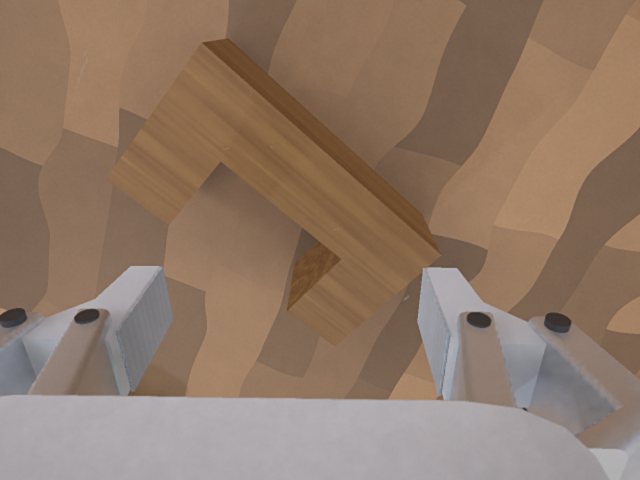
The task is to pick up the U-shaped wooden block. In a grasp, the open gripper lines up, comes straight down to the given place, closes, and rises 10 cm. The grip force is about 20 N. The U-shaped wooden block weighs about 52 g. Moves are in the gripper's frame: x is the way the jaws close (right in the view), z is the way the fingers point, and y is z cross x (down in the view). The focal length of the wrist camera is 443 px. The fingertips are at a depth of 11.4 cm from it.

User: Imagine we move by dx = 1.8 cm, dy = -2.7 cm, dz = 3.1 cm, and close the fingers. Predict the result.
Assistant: A finger hits the U-shaped wooden block on the way in.
